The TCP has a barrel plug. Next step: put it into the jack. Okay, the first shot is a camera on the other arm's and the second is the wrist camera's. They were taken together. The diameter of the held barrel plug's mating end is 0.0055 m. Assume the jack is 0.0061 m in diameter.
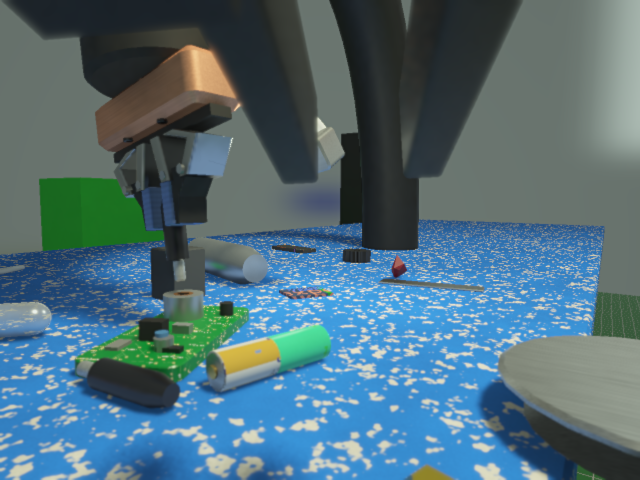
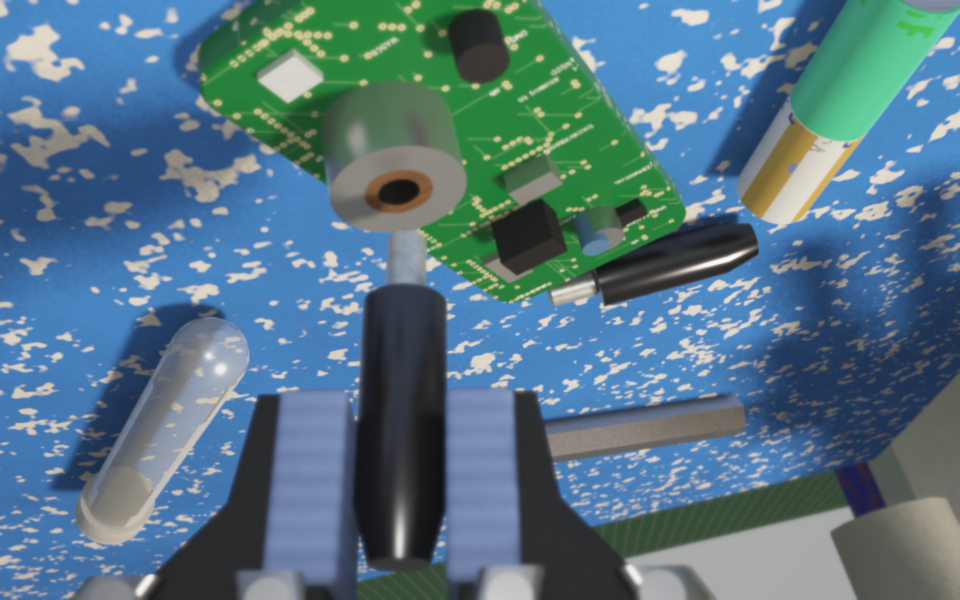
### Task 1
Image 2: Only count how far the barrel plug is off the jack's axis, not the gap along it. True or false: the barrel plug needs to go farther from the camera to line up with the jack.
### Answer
False
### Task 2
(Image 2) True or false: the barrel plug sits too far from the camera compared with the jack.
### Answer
True
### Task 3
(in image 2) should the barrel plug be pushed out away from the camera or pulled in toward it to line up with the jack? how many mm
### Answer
pulled in toward the camera, 1.5 mm
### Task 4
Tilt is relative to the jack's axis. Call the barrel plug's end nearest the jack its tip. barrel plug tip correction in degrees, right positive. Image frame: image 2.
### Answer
-10
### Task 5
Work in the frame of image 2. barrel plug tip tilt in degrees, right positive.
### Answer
10
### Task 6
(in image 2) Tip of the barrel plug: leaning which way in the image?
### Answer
Right
